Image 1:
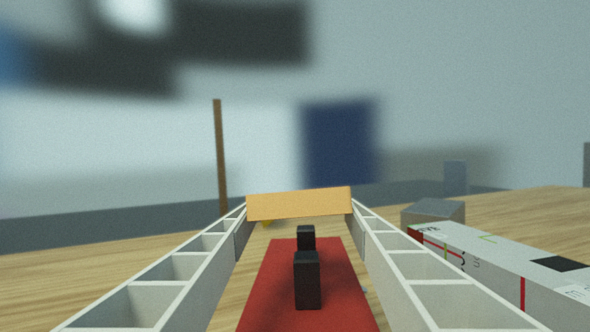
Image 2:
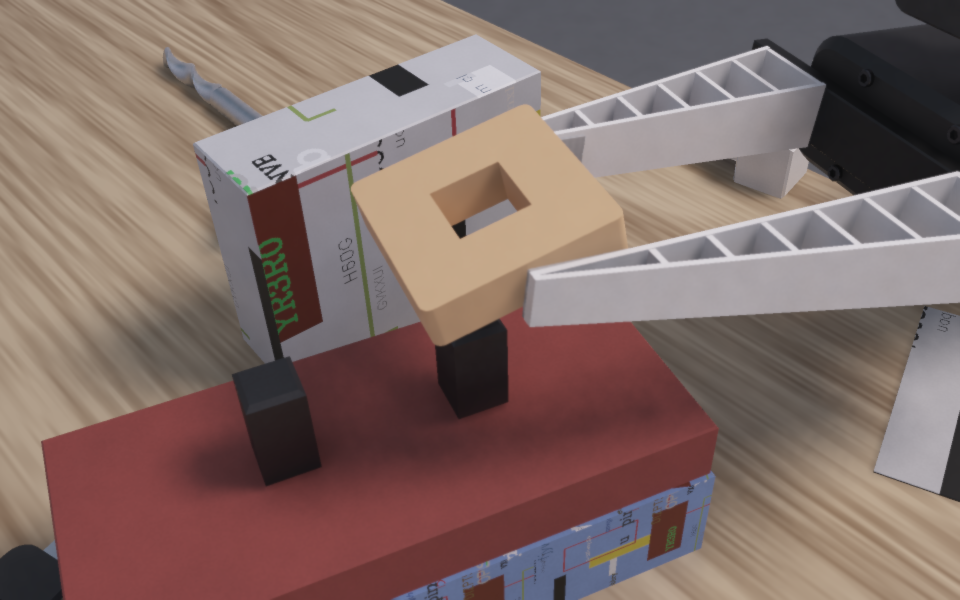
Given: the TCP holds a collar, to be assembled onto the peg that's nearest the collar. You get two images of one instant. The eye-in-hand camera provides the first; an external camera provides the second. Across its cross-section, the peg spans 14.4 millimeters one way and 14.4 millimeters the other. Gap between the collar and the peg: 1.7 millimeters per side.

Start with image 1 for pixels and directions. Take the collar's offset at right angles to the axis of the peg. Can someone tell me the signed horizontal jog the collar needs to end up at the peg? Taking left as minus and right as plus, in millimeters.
+1.8 mm
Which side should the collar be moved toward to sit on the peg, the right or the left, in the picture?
right
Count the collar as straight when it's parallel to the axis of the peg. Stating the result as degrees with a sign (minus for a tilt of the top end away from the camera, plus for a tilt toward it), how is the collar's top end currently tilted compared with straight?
-12°
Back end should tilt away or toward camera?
toward
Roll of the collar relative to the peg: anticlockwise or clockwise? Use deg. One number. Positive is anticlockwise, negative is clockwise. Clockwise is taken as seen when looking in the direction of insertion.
0
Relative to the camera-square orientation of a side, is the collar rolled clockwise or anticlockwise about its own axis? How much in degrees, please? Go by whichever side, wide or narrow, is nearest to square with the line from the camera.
2° clockwise
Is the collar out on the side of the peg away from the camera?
No
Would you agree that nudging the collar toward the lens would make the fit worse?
Yes
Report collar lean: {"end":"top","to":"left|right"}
{"end":"top","to":"left"}
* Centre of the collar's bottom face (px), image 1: [301, 215]
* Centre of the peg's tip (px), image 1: [306, 254]
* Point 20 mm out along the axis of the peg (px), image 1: [304, 220]
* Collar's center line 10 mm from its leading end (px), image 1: [299, 196]
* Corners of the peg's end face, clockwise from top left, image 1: [296, 251], [315, 250], [316, 259], [295, 259]
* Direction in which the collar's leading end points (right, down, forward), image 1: [0.08, 0.98, -0.15]
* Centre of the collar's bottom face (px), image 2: [490, 236]
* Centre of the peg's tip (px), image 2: [469, 316]
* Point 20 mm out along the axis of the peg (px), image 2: [465, 254]
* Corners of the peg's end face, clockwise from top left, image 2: [438, 309], [481, 296], [500, 324], [456, 338]
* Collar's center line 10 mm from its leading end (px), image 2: [481, 205]
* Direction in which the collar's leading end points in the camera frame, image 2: [0.21, 0.64, 0.74]
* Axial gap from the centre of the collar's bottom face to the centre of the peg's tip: 24.6 mm
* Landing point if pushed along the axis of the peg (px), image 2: [492, 314]
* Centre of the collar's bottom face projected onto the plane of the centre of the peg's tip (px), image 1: [303, 259]
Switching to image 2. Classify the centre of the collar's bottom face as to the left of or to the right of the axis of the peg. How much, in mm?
5.9 mm right
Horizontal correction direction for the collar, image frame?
left
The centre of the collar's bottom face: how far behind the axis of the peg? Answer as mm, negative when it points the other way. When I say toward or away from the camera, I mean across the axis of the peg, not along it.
0.6
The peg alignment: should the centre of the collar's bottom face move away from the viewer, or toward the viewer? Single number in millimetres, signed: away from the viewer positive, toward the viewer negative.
-0.6
